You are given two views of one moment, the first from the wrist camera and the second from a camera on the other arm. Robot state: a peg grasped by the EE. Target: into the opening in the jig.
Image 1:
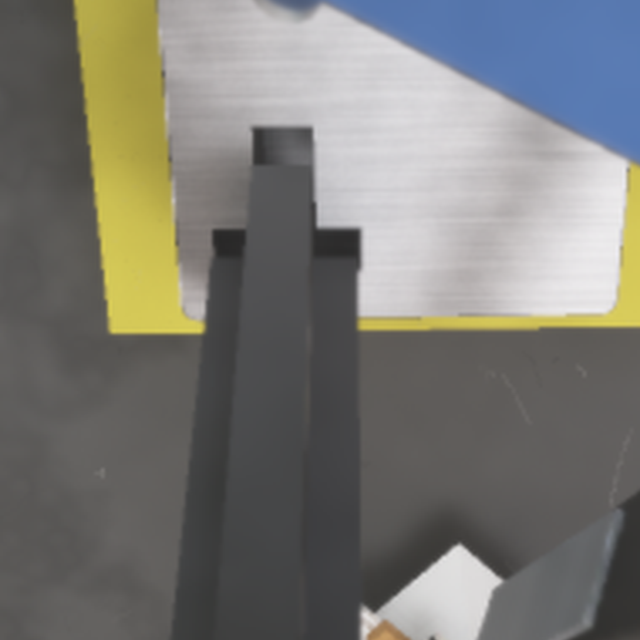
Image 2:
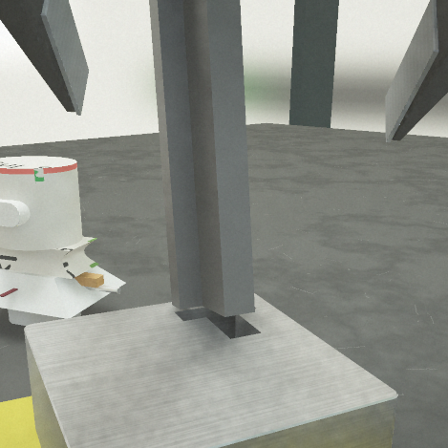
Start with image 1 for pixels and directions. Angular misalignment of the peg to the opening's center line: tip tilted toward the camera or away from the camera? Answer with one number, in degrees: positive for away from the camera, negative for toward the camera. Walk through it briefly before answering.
Tip at (283, 232)
50 mm back along its center line: (273, 438)
If it were straight, that would be at (272, 383)
The difference has a component of 56.2 px away from the camera
At about 6.92 px/mm, that's 56.2 / 6.92 = 8.1 mm
Its rear end leans asin(8.1 / 50) = 9° that way, so its tip points toward the camera
Final answer: -9
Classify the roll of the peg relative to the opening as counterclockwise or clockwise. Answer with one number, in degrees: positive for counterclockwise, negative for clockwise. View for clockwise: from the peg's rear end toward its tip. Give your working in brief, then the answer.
Across its tip, its midline runs from (209, 232) to (358, 232)
Matched to the opening, that would run from (209, 233) to (358, 231)
So it's rolled about 1° clockwise
Final answer: -1
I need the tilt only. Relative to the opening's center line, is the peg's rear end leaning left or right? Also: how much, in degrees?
right, 1°
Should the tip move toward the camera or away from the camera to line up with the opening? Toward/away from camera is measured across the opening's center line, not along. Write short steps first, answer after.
Image 1: tip at (283, 232), opening at (285, 201)
Image 2: tip at (223, 306), opening at (227, 320)
Let g be the gap along the axis, d the offset away from image 1's camera, and s the offset to the right in image 1
s ≈ 0.1 mm
In image 1 it looks 4.5 mm out along the axis: 0.36 g + 0.93 d = 4.5
In image 2 it looks 3.8 mm out along the axis: 0.92 g + 0.37 d - 0.13 s = 3.8
Solving: g = 2.6 mm, d = 3.8 mm
Final answer: toward
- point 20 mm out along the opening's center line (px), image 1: (281, 253)
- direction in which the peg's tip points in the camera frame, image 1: [0.00, -0.71, 0.71]
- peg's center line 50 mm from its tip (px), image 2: (212, 123)
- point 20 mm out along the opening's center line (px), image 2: (228, 251)
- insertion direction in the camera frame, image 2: [-0.02, 0.94, 0.34]
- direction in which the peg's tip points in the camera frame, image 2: [0.05, 0.98, 0.20]
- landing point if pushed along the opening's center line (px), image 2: (222, 315)
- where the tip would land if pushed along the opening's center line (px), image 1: (284, 225)
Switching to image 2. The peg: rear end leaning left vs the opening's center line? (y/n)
yes
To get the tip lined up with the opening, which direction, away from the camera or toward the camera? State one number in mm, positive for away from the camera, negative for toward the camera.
-3.6
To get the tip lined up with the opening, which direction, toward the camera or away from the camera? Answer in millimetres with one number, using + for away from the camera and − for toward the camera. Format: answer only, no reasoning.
-3.6
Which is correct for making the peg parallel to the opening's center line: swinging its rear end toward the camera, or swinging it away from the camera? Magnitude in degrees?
toward, 9°
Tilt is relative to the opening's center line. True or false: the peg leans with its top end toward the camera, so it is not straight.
False
